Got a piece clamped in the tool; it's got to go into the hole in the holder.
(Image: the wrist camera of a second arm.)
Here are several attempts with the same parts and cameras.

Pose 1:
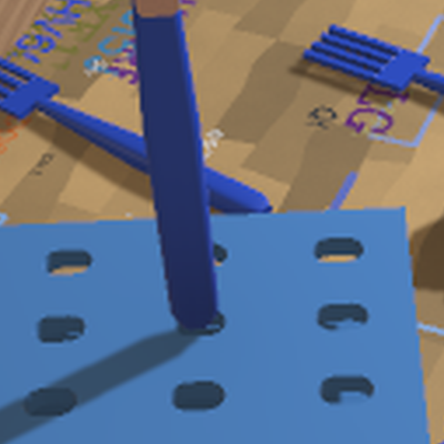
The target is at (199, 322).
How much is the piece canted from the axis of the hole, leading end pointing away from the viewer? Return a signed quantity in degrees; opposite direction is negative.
-3
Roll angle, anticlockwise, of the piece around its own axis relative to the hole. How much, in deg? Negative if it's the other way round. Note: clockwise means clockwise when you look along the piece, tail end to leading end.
1
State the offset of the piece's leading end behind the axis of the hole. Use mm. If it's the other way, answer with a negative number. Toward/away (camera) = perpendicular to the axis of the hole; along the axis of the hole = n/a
-1.8
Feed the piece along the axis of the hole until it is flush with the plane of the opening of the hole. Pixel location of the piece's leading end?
(197, 328)

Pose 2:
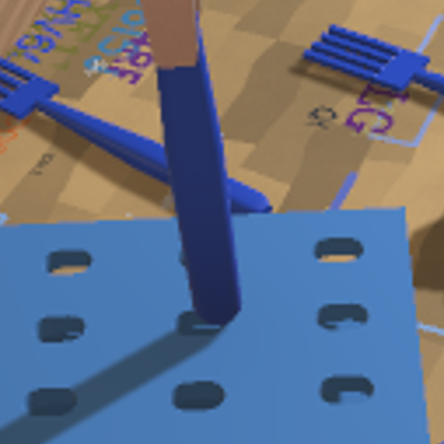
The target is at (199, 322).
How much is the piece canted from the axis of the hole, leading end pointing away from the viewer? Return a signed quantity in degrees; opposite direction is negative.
6
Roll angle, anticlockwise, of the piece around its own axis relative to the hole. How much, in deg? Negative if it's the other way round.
5
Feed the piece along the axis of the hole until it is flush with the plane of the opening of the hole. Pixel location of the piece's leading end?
(220, 321)

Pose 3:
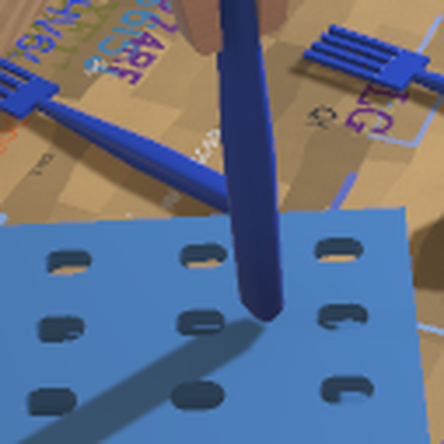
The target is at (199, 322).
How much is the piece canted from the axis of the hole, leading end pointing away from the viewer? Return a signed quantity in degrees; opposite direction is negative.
7
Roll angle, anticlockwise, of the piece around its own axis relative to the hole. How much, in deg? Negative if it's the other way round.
-42
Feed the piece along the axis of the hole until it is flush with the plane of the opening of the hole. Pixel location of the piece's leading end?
(263, 319)

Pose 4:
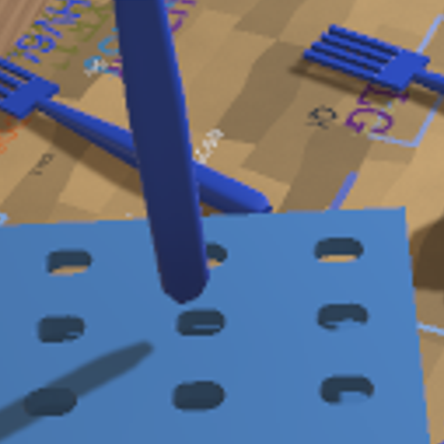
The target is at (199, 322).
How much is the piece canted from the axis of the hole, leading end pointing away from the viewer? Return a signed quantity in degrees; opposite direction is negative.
2
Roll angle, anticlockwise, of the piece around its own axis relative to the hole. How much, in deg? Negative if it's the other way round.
28
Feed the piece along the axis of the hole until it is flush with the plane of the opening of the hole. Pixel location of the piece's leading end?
(192, 323)

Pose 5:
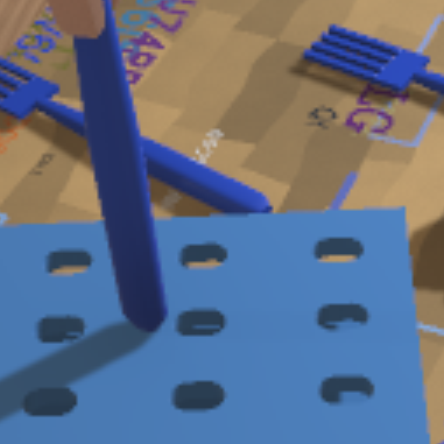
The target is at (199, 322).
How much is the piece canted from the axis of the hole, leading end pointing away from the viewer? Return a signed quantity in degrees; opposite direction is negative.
0
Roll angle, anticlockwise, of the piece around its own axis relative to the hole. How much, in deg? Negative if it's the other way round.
-30
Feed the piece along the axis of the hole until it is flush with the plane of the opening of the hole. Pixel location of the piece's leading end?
(147, 324)

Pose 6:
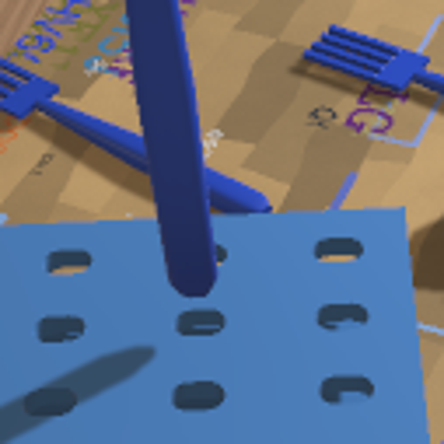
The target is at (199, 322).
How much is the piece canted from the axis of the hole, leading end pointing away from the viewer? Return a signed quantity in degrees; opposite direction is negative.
0
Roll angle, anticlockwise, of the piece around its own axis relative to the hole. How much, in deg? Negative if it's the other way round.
0
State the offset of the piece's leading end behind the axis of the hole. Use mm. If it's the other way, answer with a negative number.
0.0
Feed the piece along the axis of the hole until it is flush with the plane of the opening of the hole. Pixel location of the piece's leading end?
(199, 322)

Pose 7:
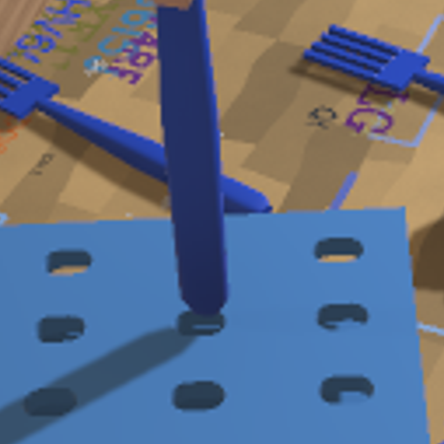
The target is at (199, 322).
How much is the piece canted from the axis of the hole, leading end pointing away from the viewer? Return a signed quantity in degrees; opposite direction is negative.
0
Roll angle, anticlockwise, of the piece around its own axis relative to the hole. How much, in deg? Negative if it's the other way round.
-16
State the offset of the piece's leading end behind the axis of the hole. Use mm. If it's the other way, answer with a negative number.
0.3
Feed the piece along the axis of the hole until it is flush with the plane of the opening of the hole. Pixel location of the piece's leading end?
(207, 320)

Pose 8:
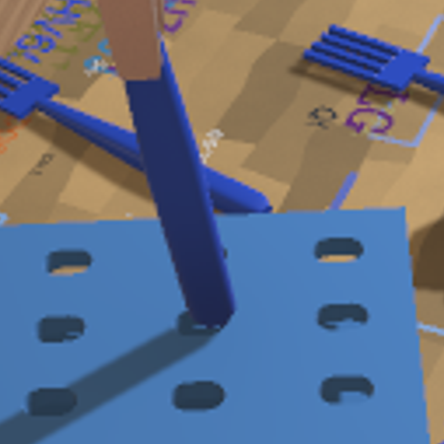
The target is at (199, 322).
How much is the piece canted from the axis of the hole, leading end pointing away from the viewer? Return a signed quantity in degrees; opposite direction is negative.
7
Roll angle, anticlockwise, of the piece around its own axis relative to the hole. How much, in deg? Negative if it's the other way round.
0
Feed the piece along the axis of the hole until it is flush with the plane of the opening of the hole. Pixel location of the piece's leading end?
(215, 321)
